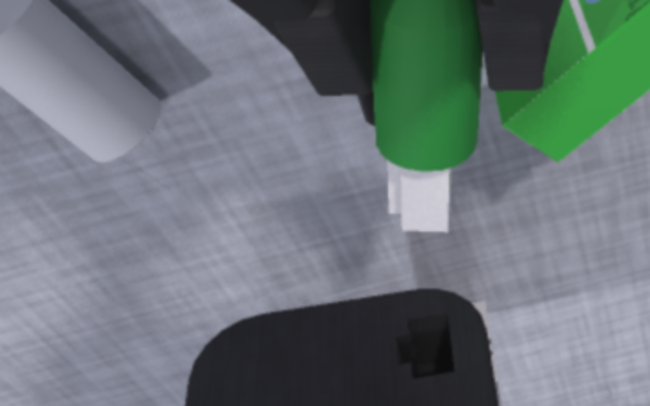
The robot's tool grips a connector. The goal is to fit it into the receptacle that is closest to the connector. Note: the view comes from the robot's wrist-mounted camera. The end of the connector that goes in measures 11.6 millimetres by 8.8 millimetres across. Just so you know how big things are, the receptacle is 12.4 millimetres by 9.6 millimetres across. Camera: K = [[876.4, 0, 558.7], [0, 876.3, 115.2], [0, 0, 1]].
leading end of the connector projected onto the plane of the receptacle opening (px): [449, 338]
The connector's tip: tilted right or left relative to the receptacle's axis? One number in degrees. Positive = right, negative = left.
-7
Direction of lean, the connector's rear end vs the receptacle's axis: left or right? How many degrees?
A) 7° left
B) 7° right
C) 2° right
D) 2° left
B
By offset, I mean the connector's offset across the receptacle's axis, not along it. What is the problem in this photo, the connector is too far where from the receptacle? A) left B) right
B
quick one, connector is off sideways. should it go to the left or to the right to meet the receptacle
to the left
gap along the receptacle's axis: 0.036 m
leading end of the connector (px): [427, 203]
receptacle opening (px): [430, 345]
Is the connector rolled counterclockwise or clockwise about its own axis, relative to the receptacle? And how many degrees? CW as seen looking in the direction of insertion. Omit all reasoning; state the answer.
8° clockwise
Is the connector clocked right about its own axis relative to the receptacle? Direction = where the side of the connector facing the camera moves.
no
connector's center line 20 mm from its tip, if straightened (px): [411, 104]
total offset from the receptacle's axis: 0.003 m
